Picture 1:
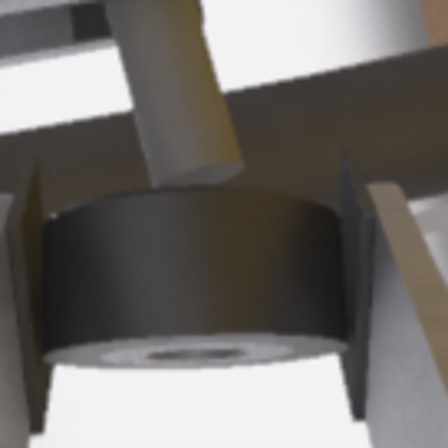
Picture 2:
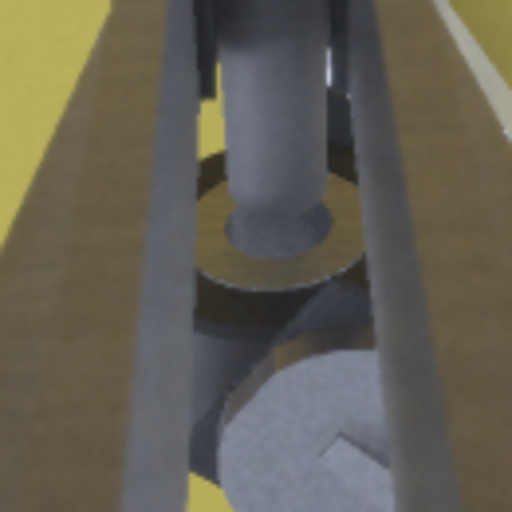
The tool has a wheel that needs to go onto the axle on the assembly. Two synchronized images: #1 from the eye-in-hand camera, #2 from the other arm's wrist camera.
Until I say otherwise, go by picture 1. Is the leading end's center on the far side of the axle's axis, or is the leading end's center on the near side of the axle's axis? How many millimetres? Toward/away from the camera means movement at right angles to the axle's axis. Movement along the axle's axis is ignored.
0.0 mm
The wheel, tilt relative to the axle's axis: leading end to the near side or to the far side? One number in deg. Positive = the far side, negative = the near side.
3
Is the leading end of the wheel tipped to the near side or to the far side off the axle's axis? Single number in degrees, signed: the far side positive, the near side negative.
3
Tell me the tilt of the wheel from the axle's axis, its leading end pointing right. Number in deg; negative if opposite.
13
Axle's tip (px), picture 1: (199, 178)
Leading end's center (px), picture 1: (192, 220)
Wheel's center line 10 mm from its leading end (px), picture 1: (195, 321)
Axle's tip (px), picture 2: (278, 180)
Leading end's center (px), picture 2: (278, 223)
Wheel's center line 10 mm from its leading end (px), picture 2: (285, 310)
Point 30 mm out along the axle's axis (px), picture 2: (285, 376)
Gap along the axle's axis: 4.0 mm
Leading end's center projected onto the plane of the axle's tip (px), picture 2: (277, 194)
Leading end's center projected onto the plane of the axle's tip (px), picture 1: (182, 183)
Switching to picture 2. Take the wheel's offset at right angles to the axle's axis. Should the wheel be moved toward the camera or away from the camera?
away from the camera
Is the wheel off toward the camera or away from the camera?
toward the camera
